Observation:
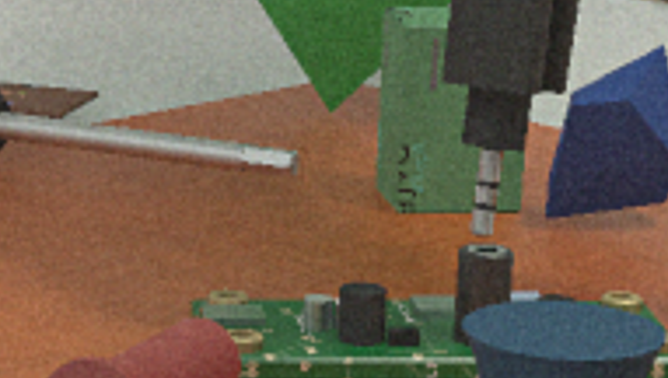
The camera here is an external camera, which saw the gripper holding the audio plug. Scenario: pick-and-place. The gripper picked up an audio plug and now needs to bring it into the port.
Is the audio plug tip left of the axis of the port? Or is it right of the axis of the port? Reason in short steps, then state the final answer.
Tip at (480, 235), port at (486, 249)
Gap along the axis ≈ 3.3 mm
Pushed straight in, it lands at (479, 256)
Its miss has a component of 6.5 px left
Scale that way ≈ 6.34 px/mm
Offset = 6.5 / 6.34 = 1.0 mm
=> Left
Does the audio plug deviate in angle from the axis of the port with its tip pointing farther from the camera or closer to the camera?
Closer
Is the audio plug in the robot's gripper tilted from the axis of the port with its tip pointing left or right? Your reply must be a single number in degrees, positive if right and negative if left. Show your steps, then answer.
Tip at (480, 235)
20 mm back along its center line: (498, 108)
If it were straight, that would be at (488, 110)
The difference has a component of 9.5 px right
At about 6.46 px/mm, that's 9.5 / 6.46 = 1.5 mm
Its top leans asin(1.5 / 20) = 4° that way, so its tip points left
=> -4
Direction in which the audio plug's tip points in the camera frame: [-0.13, 0.98, 0.18]
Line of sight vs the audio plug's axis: 85°
